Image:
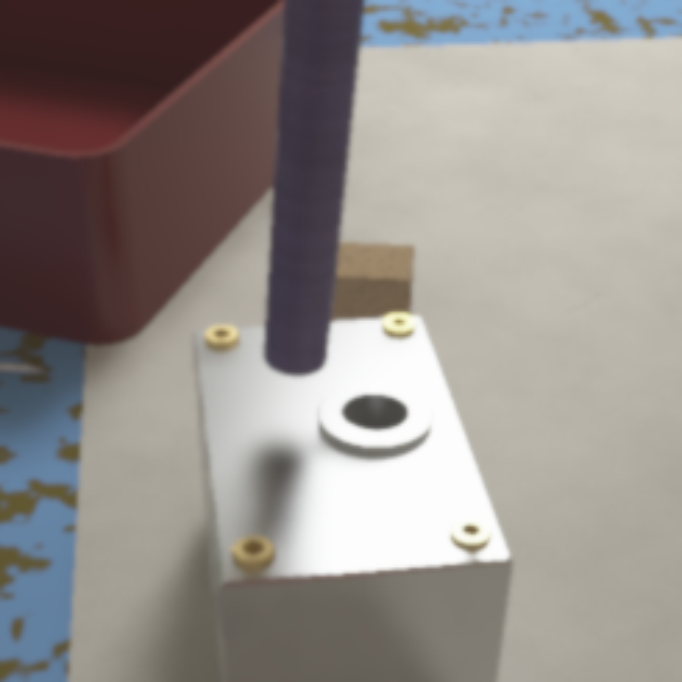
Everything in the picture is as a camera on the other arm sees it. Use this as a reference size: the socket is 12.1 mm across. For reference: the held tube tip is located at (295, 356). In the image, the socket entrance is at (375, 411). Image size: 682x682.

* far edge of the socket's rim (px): (374, 392)
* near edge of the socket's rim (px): (376, 432)
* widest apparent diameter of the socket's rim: 71 px
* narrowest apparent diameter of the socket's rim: 40 px
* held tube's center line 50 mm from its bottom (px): (318, 70)
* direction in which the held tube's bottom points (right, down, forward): [-0.08, 0.68, 0.73]
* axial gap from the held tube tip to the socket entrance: 8.1 mm
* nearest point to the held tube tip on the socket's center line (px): (377, 371)
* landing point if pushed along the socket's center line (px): (295, 396)
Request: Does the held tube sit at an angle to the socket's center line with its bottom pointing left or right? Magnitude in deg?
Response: left, 4°
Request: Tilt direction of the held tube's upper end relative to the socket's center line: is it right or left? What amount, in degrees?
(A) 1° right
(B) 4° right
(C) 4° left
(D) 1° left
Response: B
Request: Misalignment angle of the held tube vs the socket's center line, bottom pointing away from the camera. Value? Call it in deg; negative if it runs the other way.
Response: +6
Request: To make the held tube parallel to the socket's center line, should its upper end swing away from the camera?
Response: yes
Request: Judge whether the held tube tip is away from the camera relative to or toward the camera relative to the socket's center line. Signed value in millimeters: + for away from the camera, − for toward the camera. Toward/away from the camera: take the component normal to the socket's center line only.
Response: +4.2
